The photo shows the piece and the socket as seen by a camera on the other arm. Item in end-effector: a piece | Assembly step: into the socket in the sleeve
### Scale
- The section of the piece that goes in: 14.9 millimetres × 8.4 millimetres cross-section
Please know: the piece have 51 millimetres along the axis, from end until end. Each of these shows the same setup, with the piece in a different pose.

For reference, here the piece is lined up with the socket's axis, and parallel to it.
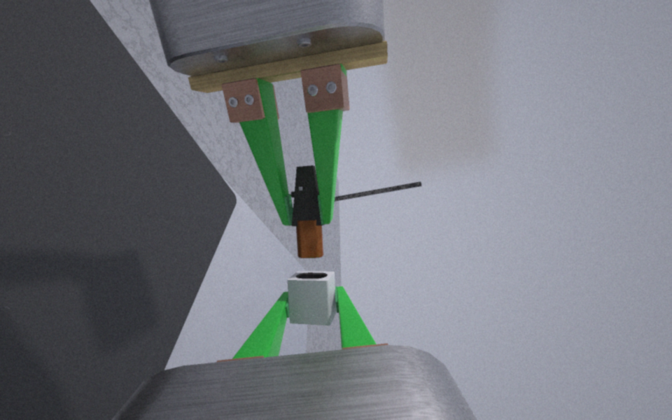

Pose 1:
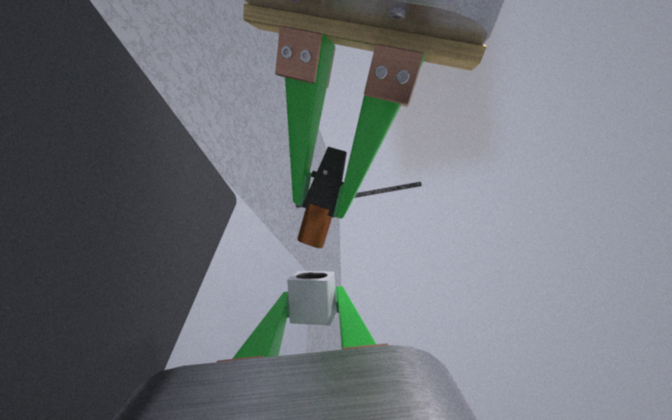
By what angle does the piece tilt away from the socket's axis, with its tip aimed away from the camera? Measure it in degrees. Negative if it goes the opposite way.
8

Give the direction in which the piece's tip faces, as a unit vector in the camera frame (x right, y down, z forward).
[-0.29, 0.95, 0.13]

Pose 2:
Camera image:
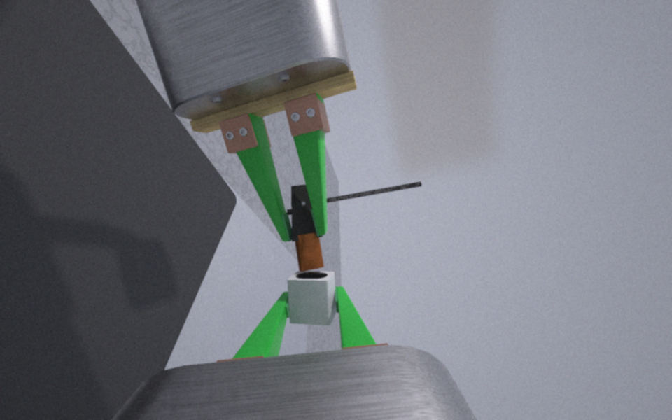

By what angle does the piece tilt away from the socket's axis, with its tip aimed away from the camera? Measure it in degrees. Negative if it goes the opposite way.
-9

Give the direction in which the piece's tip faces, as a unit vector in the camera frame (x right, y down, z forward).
[0.17, 0.98, -0.11]

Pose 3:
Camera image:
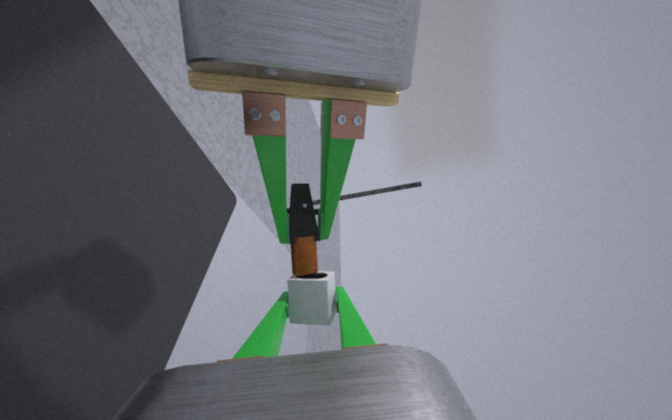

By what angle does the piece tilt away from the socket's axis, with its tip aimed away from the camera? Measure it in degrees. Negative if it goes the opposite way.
-2

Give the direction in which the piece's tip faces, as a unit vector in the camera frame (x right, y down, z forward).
[0.06, 1.00, 0.00]

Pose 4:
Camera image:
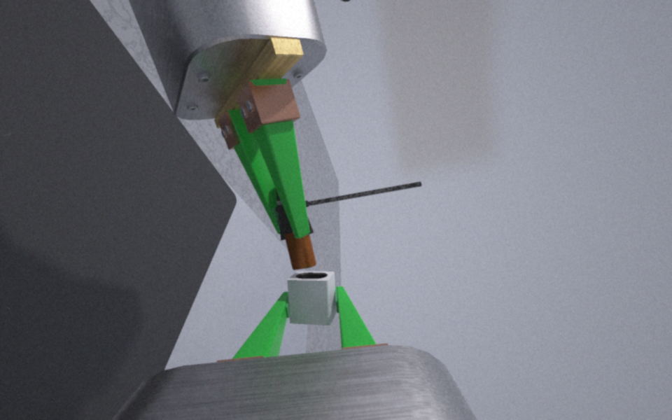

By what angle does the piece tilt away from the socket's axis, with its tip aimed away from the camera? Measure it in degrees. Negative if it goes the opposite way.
-3

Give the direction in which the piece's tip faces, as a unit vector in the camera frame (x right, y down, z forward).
[0.23, 0.97, 0.00]
